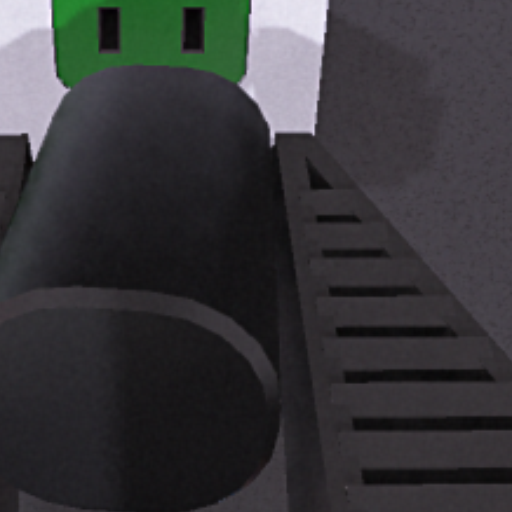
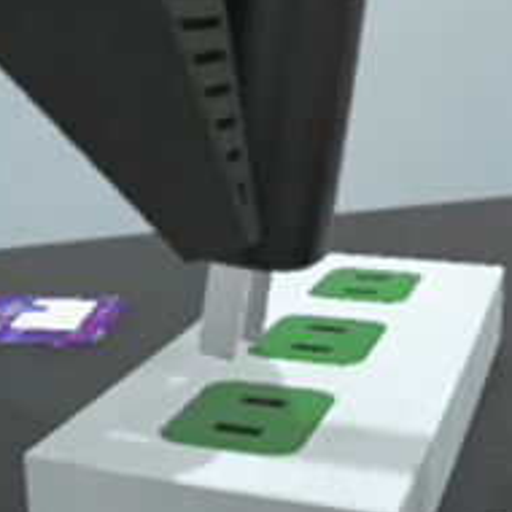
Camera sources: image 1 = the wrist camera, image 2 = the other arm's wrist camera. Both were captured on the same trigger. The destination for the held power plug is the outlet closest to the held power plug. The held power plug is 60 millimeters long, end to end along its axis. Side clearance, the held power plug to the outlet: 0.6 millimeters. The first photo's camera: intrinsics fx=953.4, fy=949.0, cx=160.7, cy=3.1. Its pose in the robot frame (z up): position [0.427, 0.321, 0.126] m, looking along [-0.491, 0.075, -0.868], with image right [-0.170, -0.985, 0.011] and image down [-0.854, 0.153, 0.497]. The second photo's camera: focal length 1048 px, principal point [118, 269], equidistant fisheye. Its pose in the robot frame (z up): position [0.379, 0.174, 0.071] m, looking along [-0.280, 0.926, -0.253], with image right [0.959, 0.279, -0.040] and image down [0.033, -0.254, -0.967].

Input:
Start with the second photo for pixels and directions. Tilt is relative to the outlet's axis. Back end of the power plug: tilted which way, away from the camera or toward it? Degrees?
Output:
Away from the camera, 3°

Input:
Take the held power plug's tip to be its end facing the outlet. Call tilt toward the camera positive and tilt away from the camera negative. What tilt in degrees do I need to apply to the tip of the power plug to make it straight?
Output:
-3°

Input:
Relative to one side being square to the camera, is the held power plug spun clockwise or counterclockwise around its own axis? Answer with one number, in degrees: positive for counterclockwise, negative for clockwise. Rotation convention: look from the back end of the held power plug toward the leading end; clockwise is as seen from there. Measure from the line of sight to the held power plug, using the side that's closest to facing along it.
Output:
-17

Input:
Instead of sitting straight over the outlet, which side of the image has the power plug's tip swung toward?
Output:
Left

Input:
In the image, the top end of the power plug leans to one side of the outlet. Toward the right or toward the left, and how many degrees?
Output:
Toward the right, 9°

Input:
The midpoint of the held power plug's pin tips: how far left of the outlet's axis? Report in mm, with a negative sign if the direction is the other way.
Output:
+3

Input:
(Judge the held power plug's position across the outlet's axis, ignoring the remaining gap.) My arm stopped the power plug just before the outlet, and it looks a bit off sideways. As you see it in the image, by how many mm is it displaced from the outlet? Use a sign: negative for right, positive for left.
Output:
+3 mm

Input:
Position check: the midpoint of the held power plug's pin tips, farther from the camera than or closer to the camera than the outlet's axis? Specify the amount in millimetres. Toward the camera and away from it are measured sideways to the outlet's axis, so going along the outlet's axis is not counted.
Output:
Closer, 2 mm
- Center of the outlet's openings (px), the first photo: [151, 30]
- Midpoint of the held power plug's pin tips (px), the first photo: [170, 91]
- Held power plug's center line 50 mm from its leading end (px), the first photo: [127, 334]
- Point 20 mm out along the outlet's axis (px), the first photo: [151, 108]
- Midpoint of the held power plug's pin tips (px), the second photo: [230, 347]
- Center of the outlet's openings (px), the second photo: [250, 414]
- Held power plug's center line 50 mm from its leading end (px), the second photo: [278, 39]
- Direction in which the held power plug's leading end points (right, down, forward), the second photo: [-0.13, 0.97, 0.22]
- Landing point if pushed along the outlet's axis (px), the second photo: [230, 418]
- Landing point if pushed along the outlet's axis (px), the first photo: [169, 44]
